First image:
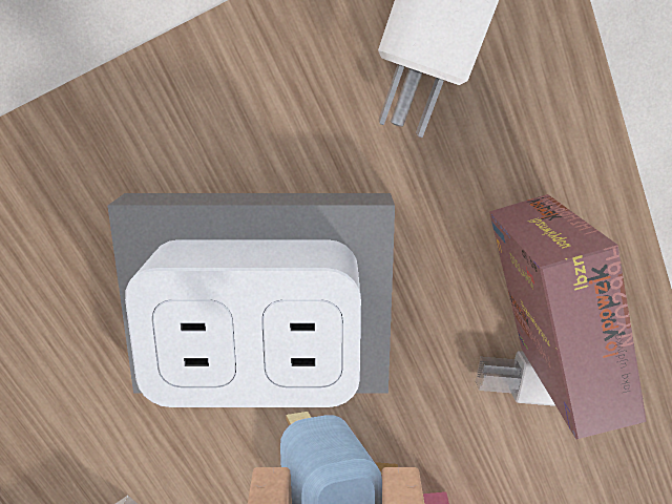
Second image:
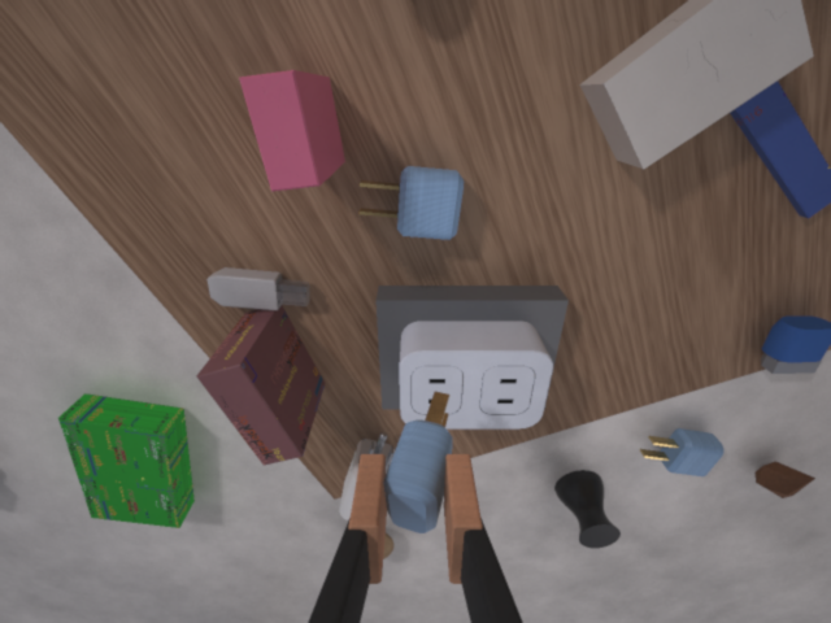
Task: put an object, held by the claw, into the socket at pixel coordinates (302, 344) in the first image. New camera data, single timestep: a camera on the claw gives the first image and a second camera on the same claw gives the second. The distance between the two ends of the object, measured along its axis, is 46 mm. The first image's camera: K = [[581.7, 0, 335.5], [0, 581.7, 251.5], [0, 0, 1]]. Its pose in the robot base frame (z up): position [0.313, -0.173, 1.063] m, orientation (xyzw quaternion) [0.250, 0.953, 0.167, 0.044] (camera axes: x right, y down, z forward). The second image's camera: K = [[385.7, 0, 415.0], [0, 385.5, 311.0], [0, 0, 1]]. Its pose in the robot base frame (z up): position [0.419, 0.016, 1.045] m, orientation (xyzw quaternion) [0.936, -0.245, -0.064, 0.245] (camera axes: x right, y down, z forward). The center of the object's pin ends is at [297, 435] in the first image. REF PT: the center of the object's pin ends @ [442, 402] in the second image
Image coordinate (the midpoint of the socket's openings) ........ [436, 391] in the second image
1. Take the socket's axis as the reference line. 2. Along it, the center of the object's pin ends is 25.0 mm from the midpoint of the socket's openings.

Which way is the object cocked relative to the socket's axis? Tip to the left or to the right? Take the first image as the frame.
left
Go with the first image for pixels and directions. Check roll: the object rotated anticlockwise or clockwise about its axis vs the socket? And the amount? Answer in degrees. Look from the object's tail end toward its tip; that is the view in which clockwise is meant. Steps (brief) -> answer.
Across its tip, its midline runs from [286, 437] to [308, 433]
Matched to the socket, that would run from [286, 437] to [308, 433]
So it's rolled about 0°
Answer: 0°
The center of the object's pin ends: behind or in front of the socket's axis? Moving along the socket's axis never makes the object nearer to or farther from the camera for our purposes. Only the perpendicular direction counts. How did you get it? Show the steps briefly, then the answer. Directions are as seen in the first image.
The first image: tip at [297, 435], socket at [302, 344]
The second image: tip at [442, 402], socket at [436, 391]
Let g be the gap along the axis, d the offset away from the first image's camera, and s the offset to the right in the first image
s ≈ 1.2 mm
In the first image it looks 25.7 mm out along the axis: 0.49 g + 0.87 d - 0.01 s = 25.7
In the second image it looks 4.8 mm out along the axis: 0.66 g - 0.74 d - 0.14 s = 4.8
Solving: g = 24.9 mm, d = 15.5 mm
Answer: behind
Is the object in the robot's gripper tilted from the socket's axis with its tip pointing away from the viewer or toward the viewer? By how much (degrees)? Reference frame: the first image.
12° away
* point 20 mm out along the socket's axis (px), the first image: [299, 379]
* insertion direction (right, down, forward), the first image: [0.00, -0.34, 0.94]
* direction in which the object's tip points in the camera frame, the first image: [-0.29, -0.15, 0.94]
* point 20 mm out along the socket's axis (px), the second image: [439, 421]
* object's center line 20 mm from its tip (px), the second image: [429, 444]
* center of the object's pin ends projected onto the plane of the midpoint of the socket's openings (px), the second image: [438, 365]
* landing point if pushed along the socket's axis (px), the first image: [302, 387]
